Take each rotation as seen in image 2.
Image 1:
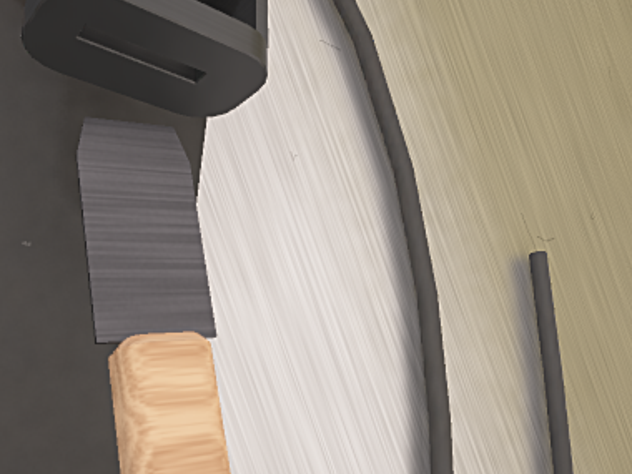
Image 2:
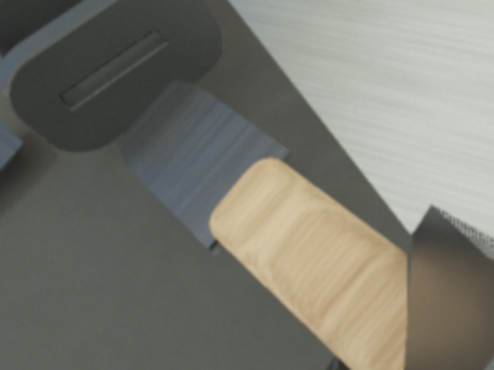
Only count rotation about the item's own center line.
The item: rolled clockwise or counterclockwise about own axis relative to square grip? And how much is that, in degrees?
Clockwise, 24°
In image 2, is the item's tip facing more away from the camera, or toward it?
Away
